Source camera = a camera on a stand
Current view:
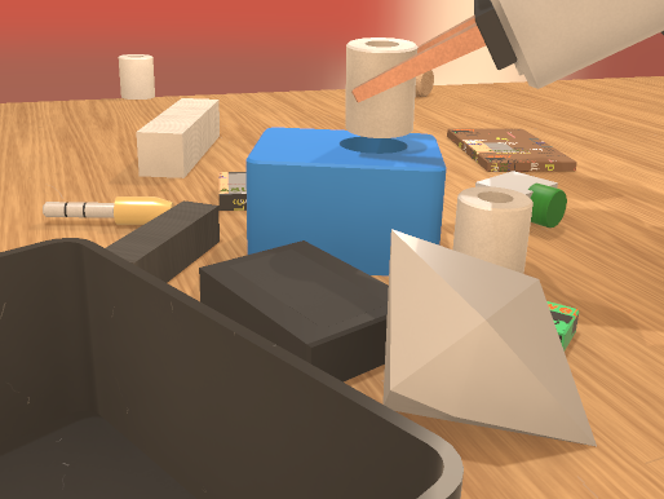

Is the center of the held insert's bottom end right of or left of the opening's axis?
Right
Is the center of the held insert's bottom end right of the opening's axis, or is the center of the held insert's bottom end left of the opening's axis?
Right
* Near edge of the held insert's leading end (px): x=378, y=138
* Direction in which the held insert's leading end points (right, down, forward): [-0.01, 0.91, 0.40]
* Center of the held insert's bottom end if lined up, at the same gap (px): x=374, y=126
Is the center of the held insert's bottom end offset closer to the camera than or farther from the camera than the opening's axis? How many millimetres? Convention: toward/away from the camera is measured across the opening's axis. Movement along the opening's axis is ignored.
Closer, 1.0 mm
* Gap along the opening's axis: 7.0 mm
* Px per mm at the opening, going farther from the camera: 0.6
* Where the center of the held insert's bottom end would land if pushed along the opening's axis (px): x=378, y=145
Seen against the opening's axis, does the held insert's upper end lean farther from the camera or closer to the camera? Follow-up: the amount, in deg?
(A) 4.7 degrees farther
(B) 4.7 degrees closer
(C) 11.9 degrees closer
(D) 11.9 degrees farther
B
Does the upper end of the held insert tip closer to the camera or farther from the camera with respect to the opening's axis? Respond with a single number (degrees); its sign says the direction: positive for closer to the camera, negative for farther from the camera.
4.7
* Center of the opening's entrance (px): x=373, y=144
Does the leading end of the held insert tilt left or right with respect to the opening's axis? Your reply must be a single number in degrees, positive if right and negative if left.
1.0
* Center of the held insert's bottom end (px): x=379, y=127
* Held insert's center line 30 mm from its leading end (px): x=381, y=48
